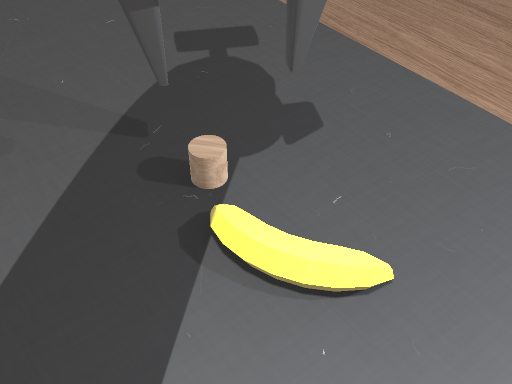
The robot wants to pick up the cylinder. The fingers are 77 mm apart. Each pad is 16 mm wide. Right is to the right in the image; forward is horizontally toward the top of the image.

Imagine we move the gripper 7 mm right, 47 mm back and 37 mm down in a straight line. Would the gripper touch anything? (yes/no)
no
